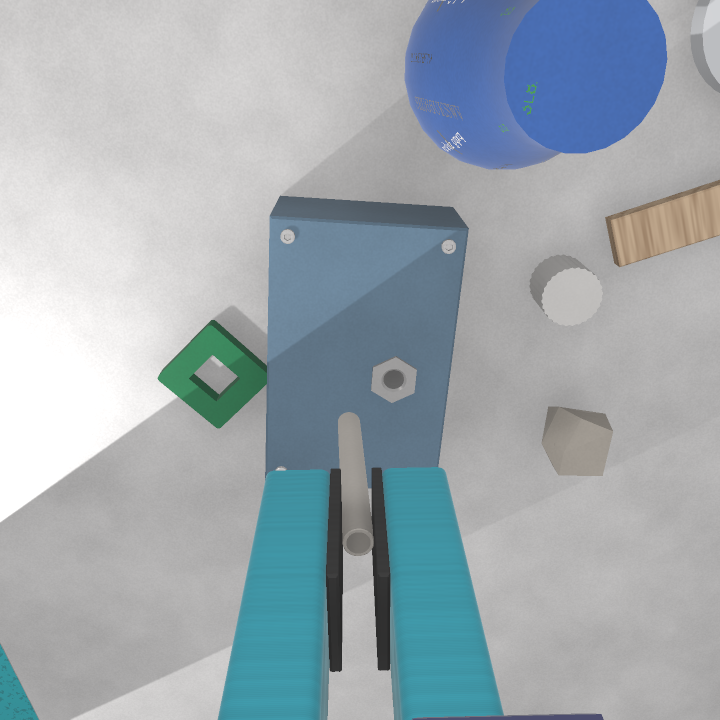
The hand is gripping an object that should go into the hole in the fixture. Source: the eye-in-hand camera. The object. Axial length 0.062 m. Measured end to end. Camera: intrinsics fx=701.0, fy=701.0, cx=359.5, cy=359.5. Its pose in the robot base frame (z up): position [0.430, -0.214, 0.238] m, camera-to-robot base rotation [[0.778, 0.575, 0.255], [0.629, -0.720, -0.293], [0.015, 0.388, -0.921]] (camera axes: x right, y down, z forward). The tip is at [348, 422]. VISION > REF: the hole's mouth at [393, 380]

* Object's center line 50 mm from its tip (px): [356, 512]
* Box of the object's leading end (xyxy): [337, 412, 360, 432]
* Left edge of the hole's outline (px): [383, 381]
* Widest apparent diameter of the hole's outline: 21 px
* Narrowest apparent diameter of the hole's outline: 19 px
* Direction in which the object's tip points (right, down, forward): [-0.05, -0.30, 0.95]
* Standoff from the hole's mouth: 25 mm
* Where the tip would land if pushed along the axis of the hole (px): [348, 385]
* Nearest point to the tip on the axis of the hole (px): [399, 417]
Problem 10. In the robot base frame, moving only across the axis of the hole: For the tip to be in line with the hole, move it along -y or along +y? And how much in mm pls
+y, 10 mm
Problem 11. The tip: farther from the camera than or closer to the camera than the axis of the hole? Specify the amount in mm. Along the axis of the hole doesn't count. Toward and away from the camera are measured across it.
0 mm
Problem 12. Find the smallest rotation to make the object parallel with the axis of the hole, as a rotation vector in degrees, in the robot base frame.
[5, 2, 0]
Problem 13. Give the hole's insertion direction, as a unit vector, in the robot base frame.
[0.00, 0.00, -1.00]
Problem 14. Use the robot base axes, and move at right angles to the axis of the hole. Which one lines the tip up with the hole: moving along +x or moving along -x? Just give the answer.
+x
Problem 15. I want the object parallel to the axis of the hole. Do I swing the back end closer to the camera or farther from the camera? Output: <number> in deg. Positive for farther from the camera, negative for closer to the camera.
5
